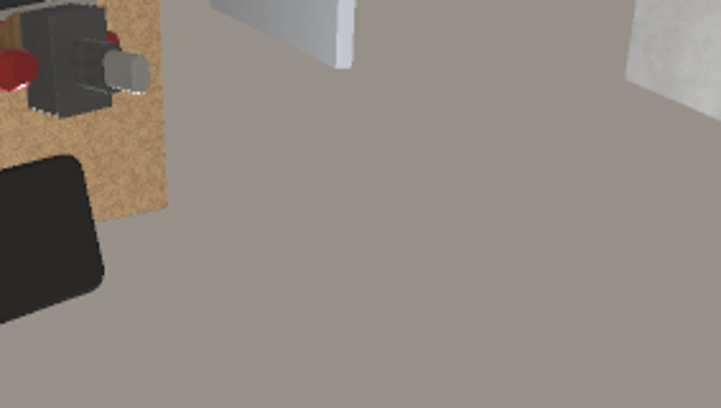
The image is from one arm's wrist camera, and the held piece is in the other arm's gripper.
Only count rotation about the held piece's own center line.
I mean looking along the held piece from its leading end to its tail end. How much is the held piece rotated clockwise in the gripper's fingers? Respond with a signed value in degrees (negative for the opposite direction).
0
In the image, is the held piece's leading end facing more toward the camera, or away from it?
toward
